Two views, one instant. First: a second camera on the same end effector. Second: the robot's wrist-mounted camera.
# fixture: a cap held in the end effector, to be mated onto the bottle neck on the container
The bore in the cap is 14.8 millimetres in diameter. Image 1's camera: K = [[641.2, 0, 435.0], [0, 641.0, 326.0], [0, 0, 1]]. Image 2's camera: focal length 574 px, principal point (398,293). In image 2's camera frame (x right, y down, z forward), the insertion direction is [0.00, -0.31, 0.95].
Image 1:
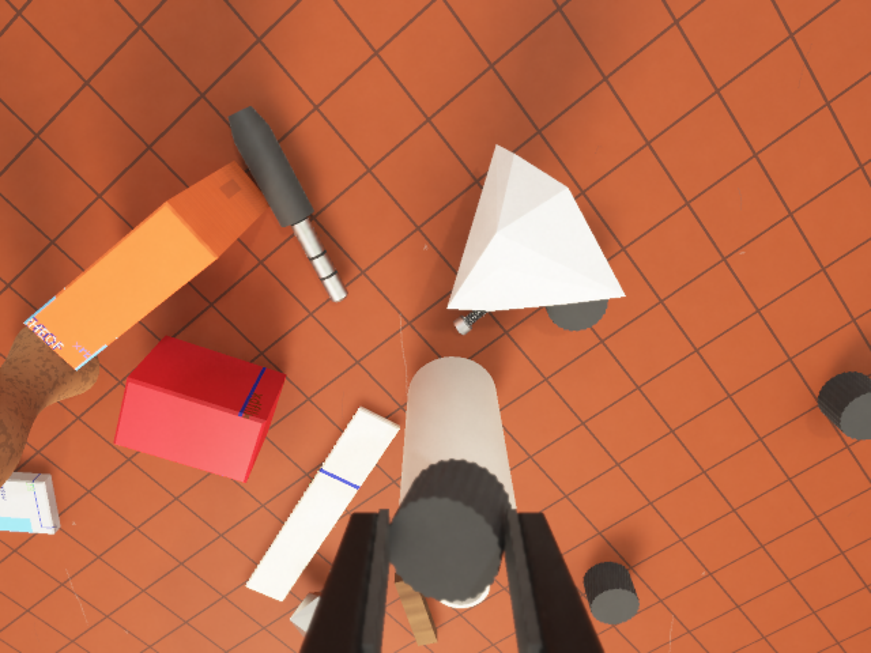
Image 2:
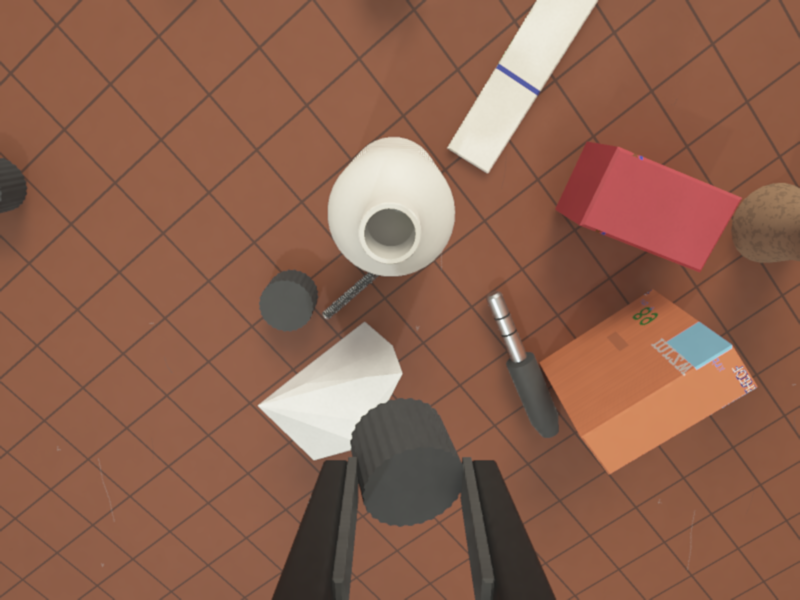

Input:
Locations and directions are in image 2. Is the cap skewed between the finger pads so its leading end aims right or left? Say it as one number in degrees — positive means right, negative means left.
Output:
-13
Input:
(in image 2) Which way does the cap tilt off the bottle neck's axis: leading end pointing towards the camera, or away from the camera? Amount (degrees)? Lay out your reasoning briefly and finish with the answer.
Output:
Leading end at (397,436)
10 mm back along its center line: (408,470)
If it were straight, that would be at (396,464)
The difference has a component of 7.1 px away from the camera
At about 4.44 px/mm, that's 7.1 / 4.44 = 1.6 mm
Its back end leans asin(1.6 / 10) = 9° that way, so its leading end points towards the camera
So: Towards, 9 deg
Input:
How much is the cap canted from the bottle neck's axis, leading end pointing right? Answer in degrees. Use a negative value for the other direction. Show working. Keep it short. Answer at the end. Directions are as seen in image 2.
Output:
Leading end at (397,436)
10 mm back along its center line: (408,470)
If it were straight, that would be at (396,464)
The difference has a component of 12.2 px right
At about 5.17 px/mm, that's 12.2 / 5.17 = 2.4 mm
Its back end leans asin(2.4 / 10) = 14° that way, so its leading end points left
So: -14
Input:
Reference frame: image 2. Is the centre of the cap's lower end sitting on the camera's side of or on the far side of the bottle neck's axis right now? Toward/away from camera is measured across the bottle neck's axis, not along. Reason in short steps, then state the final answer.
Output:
Image 2: leading end at (397,436), bottle neck at (389,234)
Image 1: leading end at (459,506), bottle neck at (461,587)
Let g be the gap along the axis, d the offset away from image 2's camera, and s the offset to the right in image 2
s ≈ 2.6 mm
In image 2 it looks 41.9 mm out along the axis: 0.21 g + 0.98 d - 0.05 s = 41.9
In image 1 it looks -14.2 mm out along the axis: 0.72 g - 0.69 d - 0.05 s = -14.2
Solving: g = 17.9 mm, d = 39.1 mm
So: Far side
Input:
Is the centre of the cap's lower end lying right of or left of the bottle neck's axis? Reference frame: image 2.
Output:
Right
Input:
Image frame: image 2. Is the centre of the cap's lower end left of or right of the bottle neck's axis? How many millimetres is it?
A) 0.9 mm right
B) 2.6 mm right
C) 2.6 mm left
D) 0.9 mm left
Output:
B
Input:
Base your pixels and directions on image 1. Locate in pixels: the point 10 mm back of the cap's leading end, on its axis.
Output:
(448,535)
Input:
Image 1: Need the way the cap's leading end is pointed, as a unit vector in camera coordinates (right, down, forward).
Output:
[0.23, -0.24, 0.94]
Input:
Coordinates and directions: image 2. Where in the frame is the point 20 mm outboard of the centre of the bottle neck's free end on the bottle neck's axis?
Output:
(388,256)
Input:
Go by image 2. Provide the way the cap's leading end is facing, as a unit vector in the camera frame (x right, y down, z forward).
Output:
[-0.23, -0.45, 0.86]
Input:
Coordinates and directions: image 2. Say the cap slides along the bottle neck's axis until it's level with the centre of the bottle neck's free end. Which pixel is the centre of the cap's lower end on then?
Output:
(397,396)
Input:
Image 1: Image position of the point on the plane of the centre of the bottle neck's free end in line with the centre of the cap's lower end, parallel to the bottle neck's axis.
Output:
(456,451)
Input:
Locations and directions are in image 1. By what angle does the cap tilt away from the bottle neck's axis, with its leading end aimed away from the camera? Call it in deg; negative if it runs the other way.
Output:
11
